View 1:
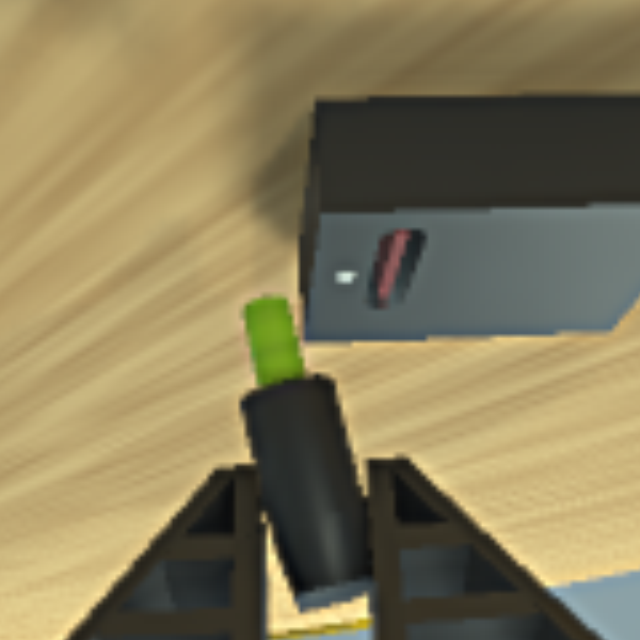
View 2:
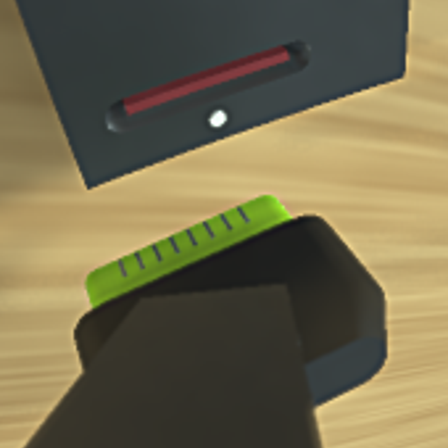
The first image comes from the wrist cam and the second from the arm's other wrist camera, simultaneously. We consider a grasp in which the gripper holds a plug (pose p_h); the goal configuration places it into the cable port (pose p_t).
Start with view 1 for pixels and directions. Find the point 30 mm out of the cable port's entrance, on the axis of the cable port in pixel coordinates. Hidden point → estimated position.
x=410, y=536
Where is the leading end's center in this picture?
x=269, y=334
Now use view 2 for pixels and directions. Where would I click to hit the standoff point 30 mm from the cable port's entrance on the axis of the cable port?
x=326, y=260
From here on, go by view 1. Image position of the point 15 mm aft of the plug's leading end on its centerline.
x=303, y=473
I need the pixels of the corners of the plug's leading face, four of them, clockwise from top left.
x=240, y=302, x=287, y=291, x=293, y=361, x=253, y=370
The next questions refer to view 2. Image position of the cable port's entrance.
x=211, y=85
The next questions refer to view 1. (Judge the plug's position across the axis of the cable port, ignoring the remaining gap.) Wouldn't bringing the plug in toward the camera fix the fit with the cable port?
No
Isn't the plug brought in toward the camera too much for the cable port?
Yes
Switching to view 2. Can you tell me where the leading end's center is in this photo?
x=182, y=244
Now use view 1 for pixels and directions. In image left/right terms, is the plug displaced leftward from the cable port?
Yes
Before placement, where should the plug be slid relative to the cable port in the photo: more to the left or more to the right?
It should be slid more to the right.
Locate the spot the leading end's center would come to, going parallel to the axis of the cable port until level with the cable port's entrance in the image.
x=265, y=246
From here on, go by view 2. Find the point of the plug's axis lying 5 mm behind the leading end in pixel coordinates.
x=195, y=267
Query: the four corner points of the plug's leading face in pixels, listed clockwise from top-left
x=81, y=274, x=272, y=189, x=279, y=216, x=94, y=299
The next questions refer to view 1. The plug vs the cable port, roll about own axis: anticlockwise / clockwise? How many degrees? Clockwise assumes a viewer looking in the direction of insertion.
3 deg anticlockwise
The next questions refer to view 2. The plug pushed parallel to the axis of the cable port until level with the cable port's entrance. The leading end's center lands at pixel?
x=159, y=194
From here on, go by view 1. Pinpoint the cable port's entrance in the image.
x=393, y=272
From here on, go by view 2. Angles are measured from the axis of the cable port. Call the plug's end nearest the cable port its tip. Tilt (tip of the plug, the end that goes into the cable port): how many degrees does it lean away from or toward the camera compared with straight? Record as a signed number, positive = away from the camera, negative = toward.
11°
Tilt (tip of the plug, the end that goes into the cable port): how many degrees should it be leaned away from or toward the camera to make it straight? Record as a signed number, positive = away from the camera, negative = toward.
-11°
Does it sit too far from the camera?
Yes.
